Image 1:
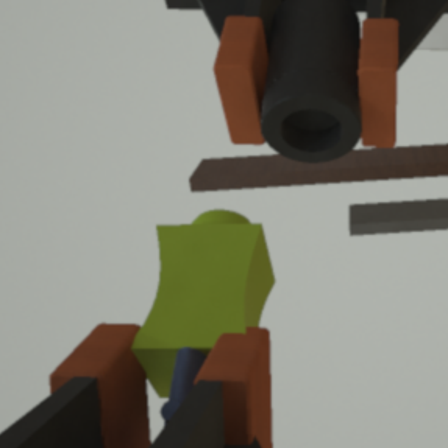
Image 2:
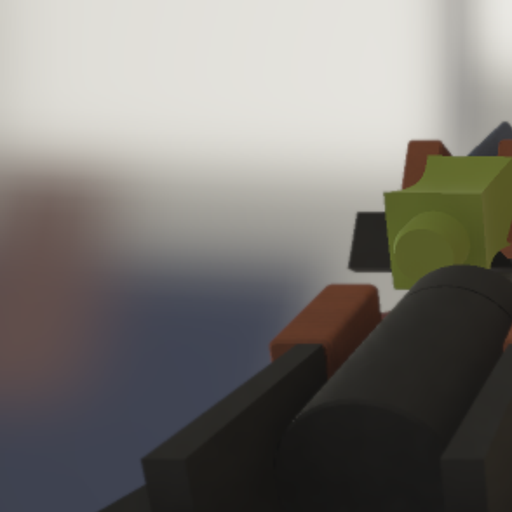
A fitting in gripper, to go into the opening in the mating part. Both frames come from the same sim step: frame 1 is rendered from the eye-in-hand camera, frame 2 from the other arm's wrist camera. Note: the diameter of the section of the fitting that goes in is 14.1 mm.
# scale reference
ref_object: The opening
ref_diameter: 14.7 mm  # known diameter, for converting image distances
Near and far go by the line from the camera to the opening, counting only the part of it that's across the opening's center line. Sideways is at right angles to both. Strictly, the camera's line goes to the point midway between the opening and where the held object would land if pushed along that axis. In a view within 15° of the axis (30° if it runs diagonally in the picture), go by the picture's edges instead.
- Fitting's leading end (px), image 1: [223, 226]
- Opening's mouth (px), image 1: [311, 131]
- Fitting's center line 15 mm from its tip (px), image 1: [214, 288]
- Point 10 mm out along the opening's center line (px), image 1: [309, 163]
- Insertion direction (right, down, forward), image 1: [-0.03, -0.77, 0.64]
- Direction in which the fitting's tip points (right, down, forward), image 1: [-0.01, -0.78, 0.63]
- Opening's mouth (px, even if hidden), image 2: [469, 328]
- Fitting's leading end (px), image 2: [424, 256]
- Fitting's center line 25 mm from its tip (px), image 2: [463, 211]
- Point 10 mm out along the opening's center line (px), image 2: [487, 300]
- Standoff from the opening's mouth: 26 mm
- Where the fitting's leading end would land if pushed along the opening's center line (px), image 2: [366, 318]
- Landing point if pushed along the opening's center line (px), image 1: [236, 136]

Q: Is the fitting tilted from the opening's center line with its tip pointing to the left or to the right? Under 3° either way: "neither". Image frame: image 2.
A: neither

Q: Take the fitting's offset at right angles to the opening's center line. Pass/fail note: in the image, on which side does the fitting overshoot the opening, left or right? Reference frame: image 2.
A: Left

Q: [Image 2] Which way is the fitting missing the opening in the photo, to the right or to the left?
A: It's missing it to the left.

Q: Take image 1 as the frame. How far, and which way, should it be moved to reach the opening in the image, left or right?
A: 17 mm right

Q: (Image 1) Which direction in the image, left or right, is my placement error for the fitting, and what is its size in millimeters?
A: Left, 17 mm
